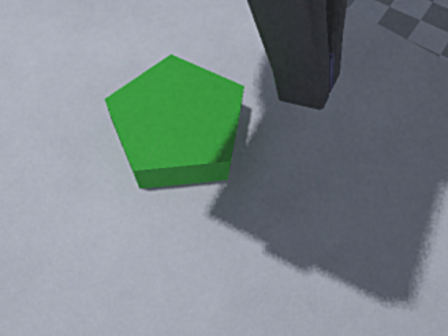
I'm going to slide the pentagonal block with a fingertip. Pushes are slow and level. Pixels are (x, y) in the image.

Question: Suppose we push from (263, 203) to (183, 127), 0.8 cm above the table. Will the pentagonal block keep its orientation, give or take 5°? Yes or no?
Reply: Yes
